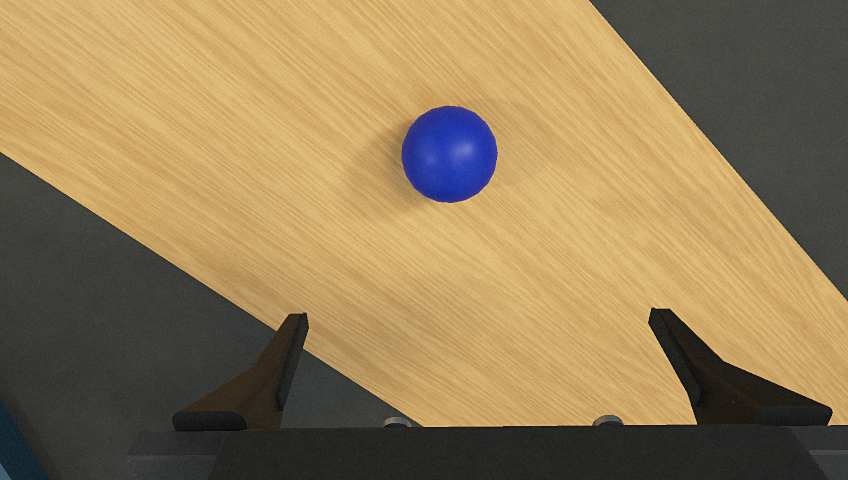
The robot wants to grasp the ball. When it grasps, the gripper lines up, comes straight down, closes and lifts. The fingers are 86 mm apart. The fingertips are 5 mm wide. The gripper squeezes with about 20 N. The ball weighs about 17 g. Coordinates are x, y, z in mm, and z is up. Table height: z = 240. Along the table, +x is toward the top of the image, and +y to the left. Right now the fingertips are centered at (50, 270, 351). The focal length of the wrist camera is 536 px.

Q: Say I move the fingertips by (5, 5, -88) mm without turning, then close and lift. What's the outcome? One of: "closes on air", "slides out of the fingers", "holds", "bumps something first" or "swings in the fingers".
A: holds
